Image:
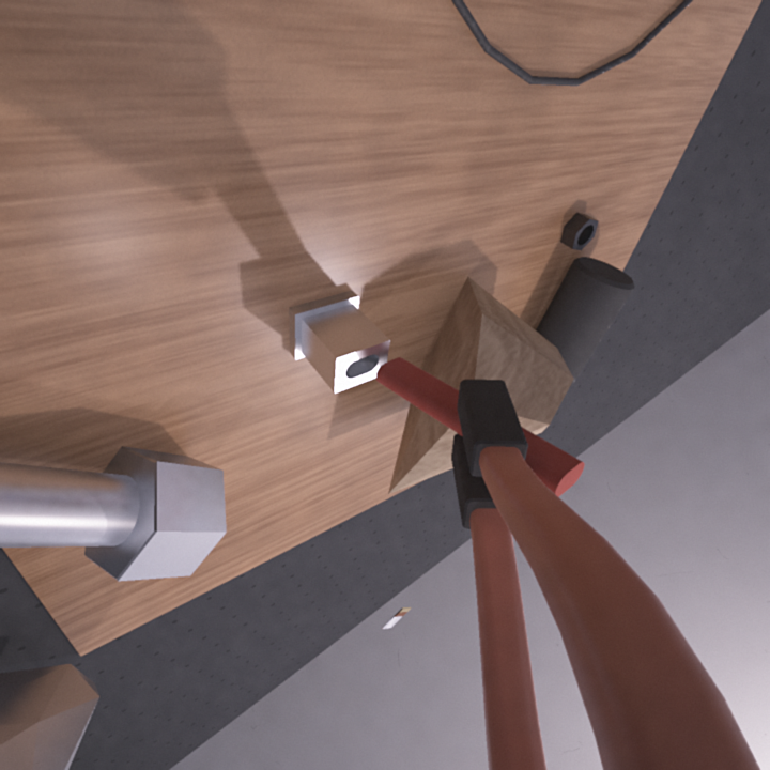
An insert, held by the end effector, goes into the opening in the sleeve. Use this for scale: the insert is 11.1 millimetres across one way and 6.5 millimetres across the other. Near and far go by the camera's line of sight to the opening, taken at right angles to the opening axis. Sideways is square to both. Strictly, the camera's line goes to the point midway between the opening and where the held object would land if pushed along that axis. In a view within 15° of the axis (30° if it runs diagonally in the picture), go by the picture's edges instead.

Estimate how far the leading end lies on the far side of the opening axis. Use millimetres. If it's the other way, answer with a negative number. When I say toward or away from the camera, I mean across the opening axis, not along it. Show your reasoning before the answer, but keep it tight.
Leading end at [390, 370], opening at [362, 366]
Gap along the axis ≈ 3.1 mm
Pushed straight in, it lands at [384, 363]
Its miss has a component of 12.9 px away from the camera
Scale that way ≈ 2.03 px/mm
Offset = 12.9 / 2.03 = 6.4 mm
Answer: 6.4

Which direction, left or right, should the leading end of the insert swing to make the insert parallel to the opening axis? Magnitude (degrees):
11° right

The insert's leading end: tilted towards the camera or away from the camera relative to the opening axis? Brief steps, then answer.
If it were straight, the insert would be seen about 56° from end-on
It's seen about 51° from end-on
Its rear end leans 56 - 51 = 5° towards the camera, so its leading end points away from the camera
Answer: Away

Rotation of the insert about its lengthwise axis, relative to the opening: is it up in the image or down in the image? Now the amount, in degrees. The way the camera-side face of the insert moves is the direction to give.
2° up

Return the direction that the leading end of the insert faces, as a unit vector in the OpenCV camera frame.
[-0.66, -0.42, 0.63]

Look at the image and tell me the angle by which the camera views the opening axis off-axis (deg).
53

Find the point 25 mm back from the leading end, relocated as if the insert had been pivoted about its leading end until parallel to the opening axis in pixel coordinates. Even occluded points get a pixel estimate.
[444, 426]
